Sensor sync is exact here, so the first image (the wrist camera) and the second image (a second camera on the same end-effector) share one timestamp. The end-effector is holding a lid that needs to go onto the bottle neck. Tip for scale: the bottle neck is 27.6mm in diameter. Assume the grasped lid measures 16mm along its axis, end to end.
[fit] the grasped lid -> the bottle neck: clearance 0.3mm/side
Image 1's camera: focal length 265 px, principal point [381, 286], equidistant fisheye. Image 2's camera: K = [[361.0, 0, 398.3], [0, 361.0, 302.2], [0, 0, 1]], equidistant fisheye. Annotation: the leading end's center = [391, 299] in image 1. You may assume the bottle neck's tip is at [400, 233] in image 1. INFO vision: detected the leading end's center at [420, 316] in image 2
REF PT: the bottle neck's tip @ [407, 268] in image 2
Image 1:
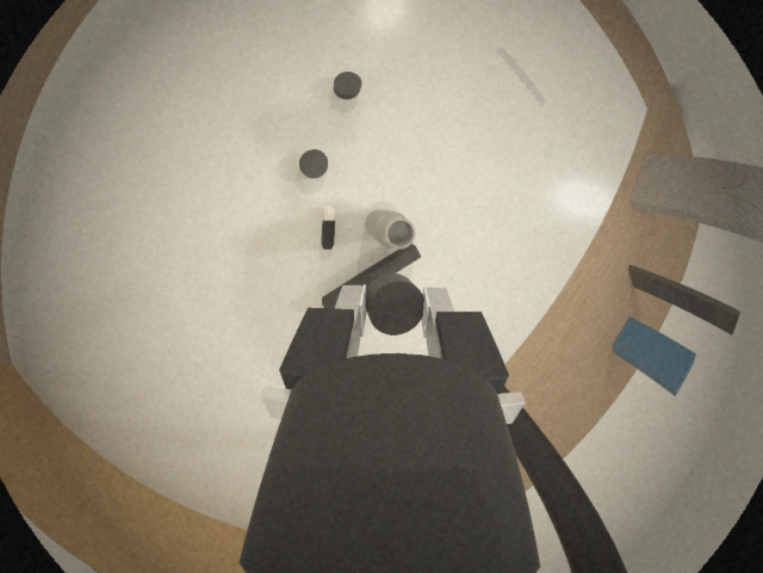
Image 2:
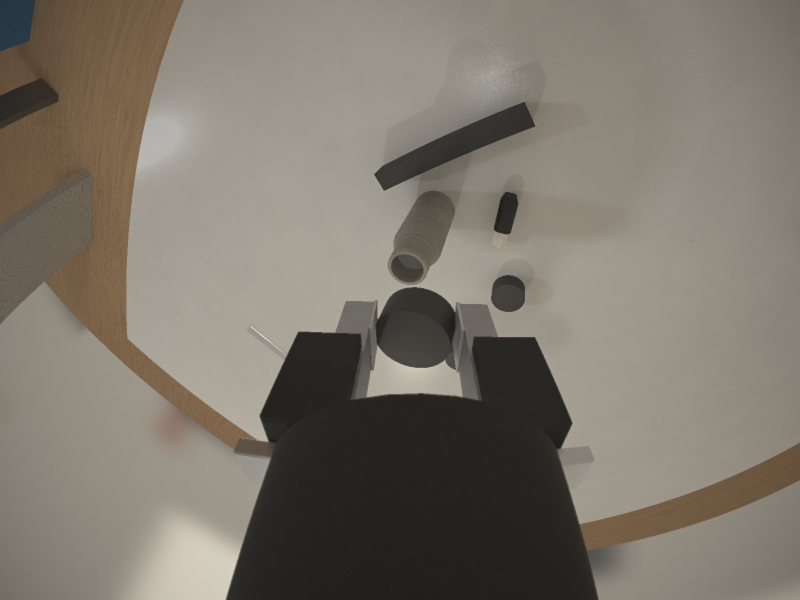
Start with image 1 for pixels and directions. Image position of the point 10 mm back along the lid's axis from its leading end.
[395, 305]
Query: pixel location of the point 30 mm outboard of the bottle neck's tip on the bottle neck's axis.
[411, 238]
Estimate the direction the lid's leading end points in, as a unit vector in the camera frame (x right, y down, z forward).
[-0.19, -0.32, 0.93]
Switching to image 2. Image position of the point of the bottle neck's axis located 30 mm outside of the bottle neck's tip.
[394, 296]
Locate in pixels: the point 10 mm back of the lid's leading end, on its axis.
[414, 331]
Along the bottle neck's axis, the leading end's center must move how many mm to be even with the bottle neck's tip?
75.8 mm
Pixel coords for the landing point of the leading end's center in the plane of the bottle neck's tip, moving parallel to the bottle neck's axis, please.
[448, 235]
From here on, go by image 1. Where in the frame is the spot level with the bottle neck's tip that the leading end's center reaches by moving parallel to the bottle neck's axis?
[371, 268]
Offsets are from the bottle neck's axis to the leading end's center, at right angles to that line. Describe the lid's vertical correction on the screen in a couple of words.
Move it up
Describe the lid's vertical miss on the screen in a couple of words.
Too far down
